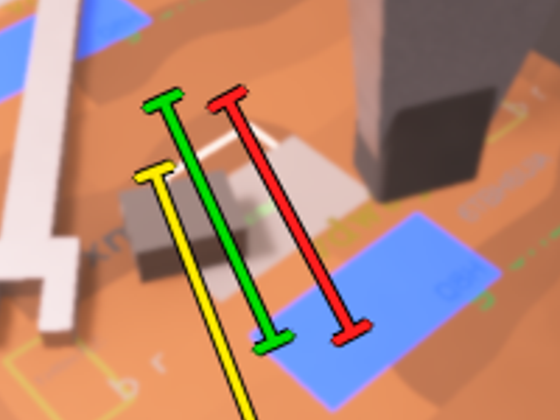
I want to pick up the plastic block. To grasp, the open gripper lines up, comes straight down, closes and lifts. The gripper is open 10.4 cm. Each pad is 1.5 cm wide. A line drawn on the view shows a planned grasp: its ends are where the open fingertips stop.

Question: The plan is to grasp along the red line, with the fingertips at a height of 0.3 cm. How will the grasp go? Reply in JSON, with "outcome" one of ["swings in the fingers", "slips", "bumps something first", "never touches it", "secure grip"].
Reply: {"outcome": "never touches it"}
